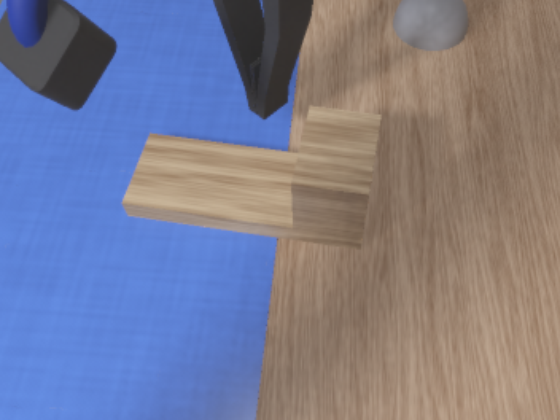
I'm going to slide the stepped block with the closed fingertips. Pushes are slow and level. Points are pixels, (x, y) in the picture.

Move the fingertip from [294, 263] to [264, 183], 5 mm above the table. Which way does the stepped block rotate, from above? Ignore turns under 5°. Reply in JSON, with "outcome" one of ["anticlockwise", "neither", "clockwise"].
{"outcome": "clockwise"}
